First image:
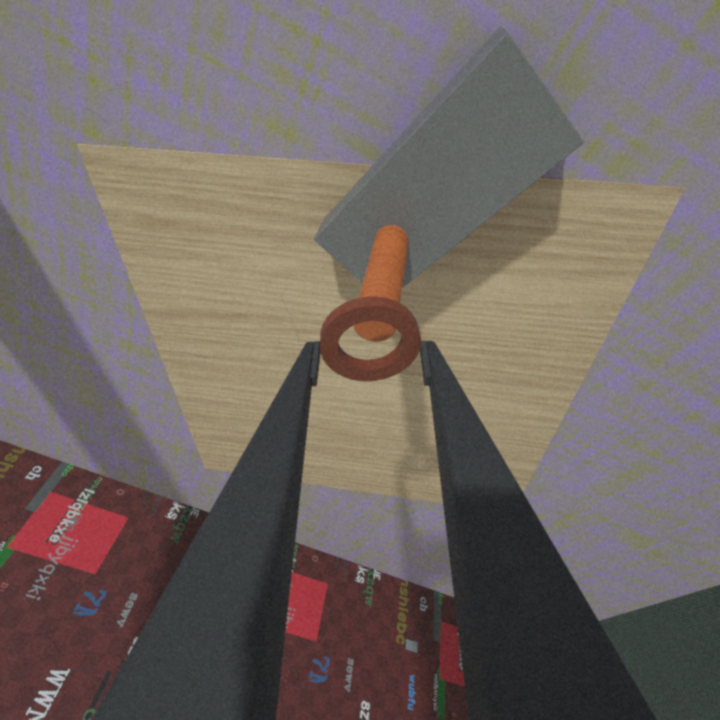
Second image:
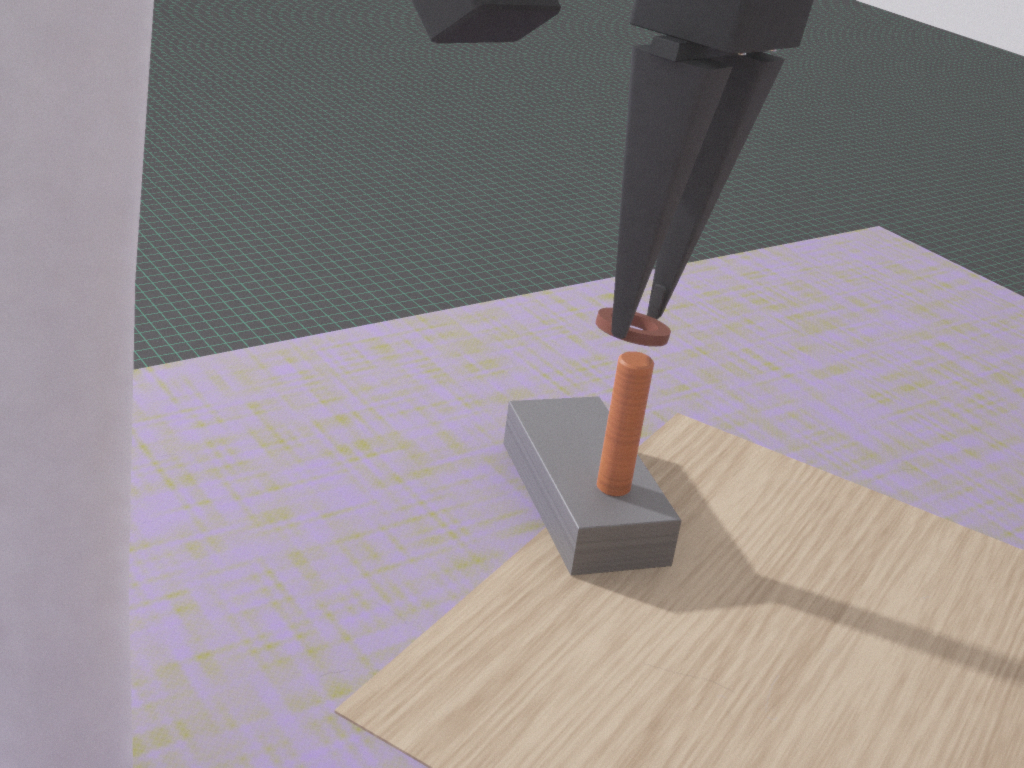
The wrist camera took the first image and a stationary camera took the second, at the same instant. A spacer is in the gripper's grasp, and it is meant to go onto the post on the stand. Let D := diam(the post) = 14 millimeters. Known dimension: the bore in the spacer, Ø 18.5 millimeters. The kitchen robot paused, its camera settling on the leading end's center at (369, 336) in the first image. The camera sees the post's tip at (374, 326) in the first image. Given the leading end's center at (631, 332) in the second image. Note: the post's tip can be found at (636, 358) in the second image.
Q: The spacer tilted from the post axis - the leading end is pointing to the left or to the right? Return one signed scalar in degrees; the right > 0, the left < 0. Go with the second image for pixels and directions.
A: -6

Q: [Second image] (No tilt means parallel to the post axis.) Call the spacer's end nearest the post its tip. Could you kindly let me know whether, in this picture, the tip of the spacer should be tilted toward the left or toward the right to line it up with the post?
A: The tip should be tilted toward the right.

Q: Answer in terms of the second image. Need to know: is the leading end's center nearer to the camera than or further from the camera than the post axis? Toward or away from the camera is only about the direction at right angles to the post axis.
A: Further

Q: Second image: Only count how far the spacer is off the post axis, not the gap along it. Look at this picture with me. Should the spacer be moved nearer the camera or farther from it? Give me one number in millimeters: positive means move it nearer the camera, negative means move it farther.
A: +1.3 mm

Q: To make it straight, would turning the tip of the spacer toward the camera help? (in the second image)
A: No

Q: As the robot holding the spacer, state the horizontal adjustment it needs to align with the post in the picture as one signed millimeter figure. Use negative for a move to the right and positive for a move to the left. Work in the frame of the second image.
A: -3.8 mm

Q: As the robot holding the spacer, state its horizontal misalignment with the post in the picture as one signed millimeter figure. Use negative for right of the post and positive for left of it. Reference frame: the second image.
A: +3.8 mm
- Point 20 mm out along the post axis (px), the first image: (365, 369)
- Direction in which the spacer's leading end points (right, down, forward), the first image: [-0.06, -0.69, 0.72]
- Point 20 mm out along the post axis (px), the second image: (645, 312)
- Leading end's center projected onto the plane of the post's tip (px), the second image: (627, 355)
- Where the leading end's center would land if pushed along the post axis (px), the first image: (373, 316)
